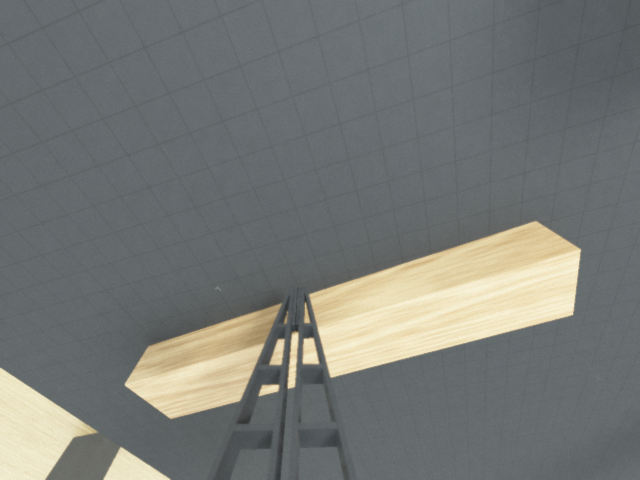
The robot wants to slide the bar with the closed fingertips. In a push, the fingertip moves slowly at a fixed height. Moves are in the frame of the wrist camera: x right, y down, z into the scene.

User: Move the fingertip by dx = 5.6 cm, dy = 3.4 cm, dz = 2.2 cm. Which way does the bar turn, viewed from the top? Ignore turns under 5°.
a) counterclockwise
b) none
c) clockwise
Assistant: c

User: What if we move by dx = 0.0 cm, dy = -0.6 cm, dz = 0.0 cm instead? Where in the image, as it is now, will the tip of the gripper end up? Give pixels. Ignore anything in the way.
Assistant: [298, 278]
